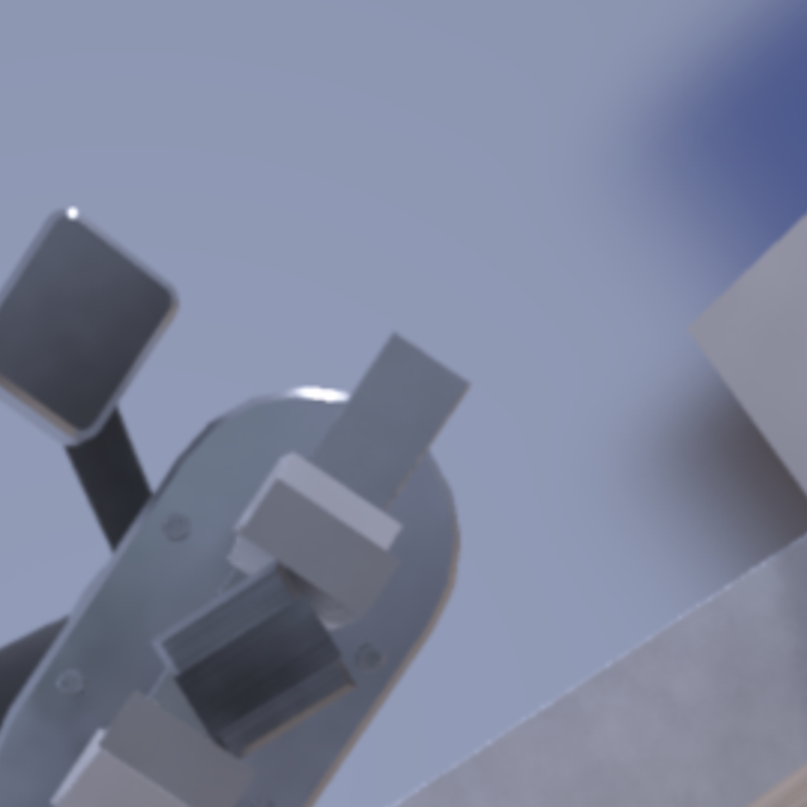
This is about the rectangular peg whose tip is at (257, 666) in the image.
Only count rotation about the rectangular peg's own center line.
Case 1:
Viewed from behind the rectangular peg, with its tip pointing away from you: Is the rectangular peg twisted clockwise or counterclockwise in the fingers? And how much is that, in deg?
counterclockwise, 23.7°
